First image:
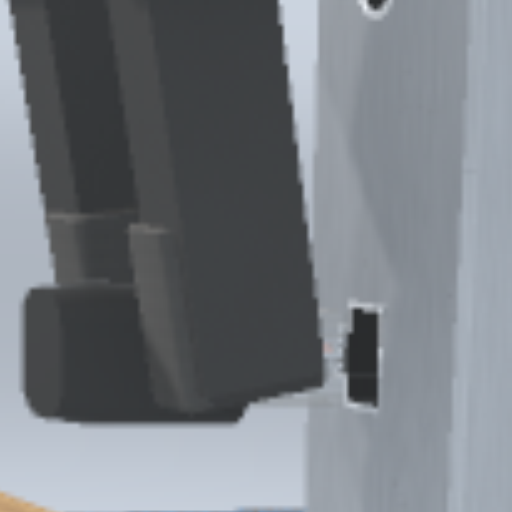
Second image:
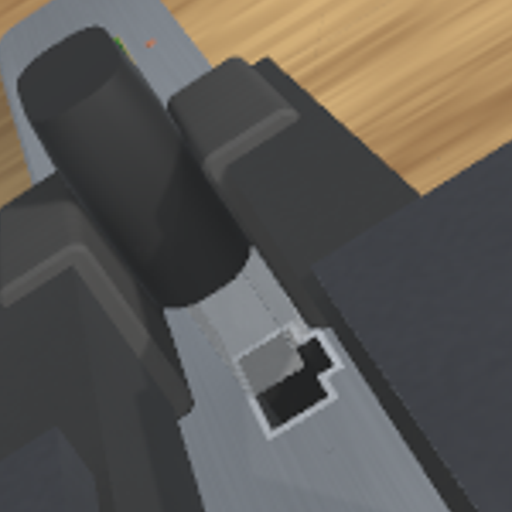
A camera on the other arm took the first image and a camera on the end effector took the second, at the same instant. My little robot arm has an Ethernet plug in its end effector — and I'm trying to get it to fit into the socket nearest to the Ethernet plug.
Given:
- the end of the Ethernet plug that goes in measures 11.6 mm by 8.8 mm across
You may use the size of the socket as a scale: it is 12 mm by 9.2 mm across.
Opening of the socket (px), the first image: x=364, y=357
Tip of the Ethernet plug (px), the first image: x=333, y=356
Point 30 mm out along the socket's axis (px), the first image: x=153, y=353
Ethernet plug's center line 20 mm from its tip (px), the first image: x=192, y=355
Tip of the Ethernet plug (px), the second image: x=260, y=349
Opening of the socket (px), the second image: x=280, y=377
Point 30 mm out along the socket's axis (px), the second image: x=140, y=181
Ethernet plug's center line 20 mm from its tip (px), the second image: x=168, y=217
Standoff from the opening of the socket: 5 mm
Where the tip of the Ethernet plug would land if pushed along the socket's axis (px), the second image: x=280, y=377
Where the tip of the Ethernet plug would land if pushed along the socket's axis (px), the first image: x=364, y=357

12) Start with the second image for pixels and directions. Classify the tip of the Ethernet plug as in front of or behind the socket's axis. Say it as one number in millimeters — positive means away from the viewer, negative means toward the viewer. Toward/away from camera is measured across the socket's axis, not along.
0
